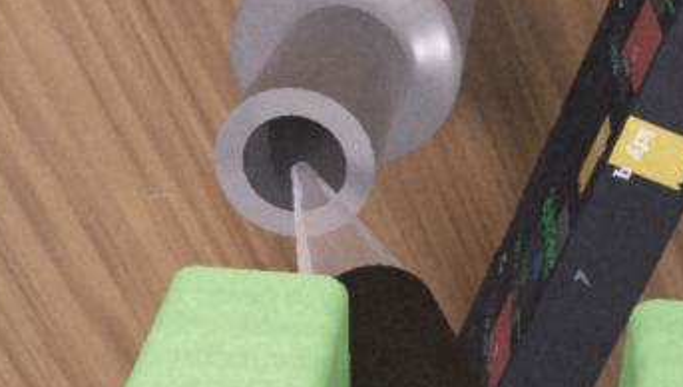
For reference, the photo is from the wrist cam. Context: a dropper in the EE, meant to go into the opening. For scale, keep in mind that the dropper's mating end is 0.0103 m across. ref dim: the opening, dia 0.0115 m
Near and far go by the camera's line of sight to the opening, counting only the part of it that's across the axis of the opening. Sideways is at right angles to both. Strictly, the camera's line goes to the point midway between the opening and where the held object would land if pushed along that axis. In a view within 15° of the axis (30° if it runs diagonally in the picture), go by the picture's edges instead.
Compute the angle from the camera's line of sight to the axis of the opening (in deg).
25.0
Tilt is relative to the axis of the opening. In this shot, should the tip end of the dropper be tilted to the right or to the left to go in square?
It should be tilted to the right.
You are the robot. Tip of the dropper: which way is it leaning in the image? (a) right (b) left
b
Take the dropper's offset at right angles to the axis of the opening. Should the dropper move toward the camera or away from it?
away
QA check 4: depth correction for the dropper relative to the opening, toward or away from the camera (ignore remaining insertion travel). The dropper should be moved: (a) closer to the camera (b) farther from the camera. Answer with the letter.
b
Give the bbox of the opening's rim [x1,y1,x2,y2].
[242, 115, 346, 211]
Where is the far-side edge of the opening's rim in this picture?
[274, 206]
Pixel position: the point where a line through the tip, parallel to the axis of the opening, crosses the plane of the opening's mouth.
[313, 146]
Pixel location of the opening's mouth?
[294, 164]
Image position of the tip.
[301, 170]
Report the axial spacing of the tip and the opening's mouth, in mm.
7.0
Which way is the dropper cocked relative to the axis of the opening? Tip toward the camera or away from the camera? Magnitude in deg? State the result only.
9.3° away
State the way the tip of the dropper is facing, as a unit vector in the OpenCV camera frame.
[-0.33, -0.37, 0.87]
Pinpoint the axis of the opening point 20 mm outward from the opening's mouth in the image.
[254, 244]
